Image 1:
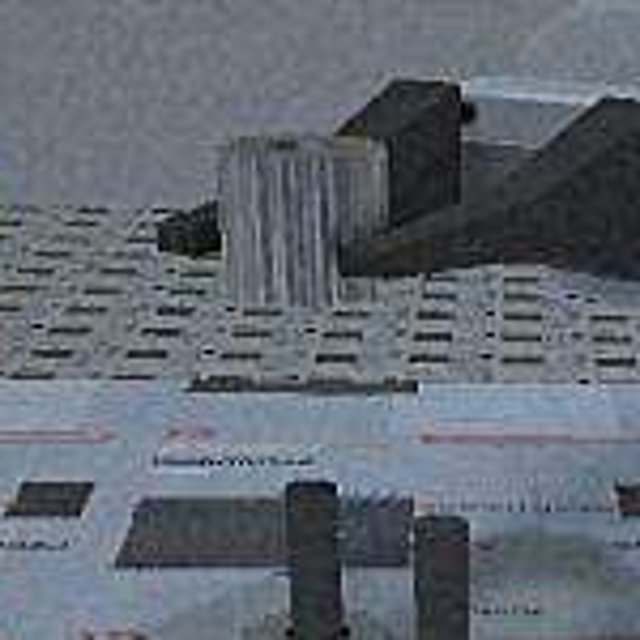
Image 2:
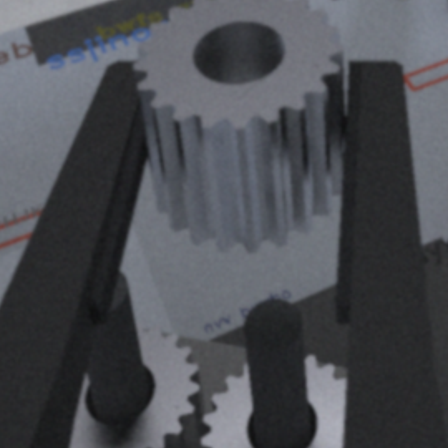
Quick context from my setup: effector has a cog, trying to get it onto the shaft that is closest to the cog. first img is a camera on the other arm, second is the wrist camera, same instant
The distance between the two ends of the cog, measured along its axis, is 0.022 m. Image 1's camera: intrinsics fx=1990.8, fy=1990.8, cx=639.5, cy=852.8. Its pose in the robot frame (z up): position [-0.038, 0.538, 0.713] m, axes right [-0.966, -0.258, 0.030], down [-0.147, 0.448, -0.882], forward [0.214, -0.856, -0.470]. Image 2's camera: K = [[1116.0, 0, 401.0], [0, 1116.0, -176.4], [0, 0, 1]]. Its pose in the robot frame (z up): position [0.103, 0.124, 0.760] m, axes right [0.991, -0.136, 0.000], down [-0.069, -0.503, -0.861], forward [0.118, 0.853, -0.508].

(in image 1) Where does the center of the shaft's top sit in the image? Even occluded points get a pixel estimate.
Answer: (310, 487)
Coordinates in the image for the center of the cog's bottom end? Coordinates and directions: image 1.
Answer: (307, 289)
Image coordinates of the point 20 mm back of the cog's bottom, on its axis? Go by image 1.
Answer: (301, 160)
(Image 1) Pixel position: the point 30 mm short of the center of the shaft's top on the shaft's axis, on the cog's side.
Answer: (302, 309)
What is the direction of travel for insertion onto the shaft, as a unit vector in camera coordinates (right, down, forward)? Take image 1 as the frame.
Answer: [-0.03, 0.88, 0.47]
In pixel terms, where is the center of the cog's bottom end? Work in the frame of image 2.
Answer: (251, 173)
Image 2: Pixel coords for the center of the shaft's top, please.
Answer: (273, 324)
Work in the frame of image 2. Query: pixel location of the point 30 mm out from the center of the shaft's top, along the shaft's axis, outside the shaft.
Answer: (260, 188)
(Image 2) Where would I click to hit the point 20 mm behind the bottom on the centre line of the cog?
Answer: (240, 64)
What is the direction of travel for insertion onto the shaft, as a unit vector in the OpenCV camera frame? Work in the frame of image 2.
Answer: [0.00, 0.86, 0.51]
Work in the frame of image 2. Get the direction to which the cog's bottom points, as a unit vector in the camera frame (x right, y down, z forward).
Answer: [0.00, 0.86, 0.51]
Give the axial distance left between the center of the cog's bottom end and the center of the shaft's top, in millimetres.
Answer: 33 mm
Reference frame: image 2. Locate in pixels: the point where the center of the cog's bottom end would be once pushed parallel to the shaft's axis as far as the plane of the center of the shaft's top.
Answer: (266, 326)
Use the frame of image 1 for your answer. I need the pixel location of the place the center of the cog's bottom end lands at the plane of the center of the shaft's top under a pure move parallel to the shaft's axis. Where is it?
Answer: (317, 487)
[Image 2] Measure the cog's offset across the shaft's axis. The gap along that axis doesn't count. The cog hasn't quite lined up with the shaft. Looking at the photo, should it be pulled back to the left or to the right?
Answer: It should be pulled back to the right.
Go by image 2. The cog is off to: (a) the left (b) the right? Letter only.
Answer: a
